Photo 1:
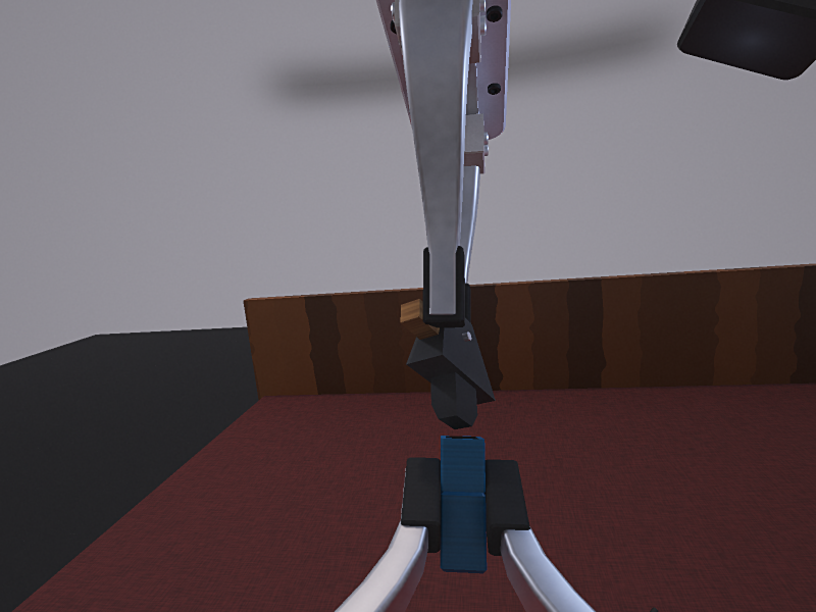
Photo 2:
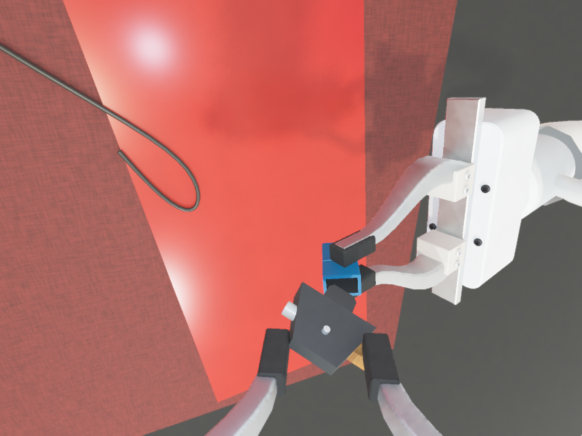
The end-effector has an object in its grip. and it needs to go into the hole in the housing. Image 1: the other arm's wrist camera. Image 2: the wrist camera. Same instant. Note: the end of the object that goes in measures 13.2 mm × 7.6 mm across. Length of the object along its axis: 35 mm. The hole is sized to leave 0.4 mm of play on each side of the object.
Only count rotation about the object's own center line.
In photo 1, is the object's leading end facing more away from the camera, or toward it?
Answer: toward

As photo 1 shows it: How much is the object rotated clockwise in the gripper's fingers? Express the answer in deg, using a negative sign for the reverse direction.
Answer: -22
